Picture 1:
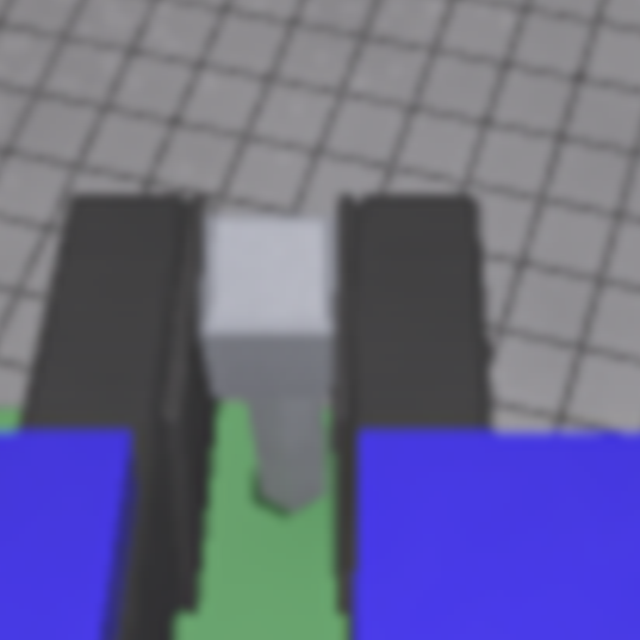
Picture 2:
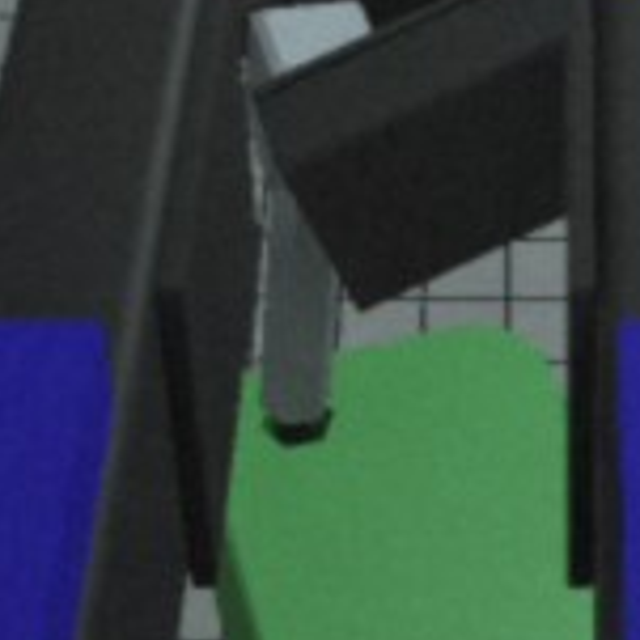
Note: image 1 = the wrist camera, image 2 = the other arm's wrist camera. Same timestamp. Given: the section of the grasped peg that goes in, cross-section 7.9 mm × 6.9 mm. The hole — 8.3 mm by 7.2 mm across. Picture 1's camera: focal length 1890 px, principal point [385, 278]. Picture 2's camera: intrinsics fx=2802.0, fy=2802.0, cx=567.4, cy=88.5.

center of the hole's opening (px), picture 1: [285, 484]
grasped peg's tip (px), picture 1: [294, 478]
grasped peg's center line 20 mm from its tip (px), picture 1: [286, 406]
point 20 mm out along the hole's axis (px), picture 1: [263, 394]
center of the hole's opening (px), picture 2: [297, 419]
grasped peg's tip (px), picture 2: [294, 402]
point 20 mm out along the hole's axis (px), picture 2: [289, 293]
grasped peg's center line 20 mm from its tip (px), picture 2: [303, 263]
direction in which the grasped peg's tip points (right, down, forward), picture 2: [-0.11, 0.79, 0.60]
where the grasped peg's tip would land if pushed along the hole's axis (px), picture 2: [295, 411]
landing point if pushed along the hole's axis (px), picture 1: [296, 484]

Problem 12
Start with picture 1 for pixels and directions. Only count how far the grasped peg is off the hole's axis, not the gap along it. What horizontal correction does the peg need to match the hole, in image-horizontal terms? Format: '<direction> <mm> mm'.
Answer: left 1.2 mm

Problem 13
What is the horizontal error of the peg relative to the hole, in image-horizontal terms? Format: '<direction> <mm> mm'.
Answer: right 1.2 mm

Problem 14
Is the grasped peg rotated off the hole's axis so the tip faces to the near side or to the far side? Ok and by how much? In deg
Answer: 7 degrees to the far side

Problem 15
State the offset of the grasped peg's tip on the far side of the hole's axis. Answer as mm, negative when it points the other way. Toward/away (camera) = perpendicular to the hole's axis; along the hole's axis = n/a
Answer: -0.3

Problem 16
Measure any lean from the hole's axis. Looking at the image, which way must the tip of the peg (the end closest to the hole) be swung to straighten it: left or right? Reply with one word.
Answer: right

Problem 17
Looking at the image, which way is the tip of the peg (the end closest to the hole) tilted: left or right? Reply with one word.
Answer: left

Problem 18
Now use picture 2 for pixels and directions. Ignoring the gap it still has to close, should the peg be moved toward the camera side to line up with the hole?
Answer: Yes

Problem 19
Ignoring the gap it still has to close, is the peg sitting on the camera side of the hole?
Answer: No
